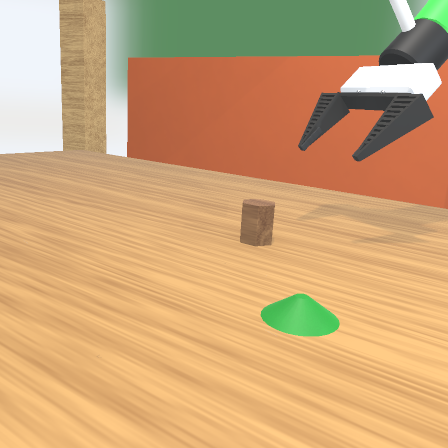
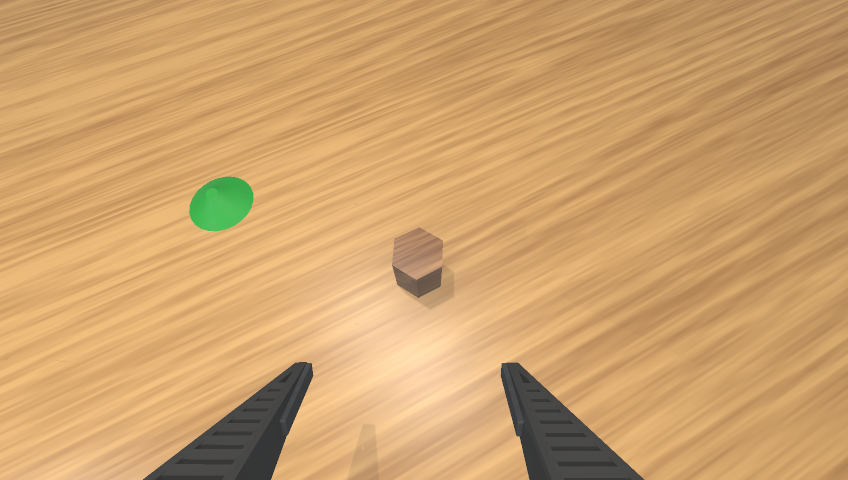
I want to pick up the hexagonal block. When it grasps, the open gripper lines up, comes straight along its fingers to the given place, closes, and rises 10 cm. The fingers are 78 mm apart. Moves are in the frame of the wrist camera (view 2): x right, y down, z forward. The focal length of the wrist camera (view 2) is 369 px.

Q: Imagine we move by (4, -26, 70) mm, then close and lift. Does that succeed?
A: No.

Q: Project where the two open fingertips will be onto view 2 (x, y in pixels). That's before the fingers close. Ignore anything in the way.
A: (354, 285) and (482, 284)

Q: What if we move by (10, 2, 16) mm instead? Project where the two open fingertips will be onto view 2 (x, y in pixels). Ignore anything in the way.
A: (344, 360) and (514, 361)

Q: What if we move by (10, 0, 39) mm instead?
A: (354, 343) and (504, 343)
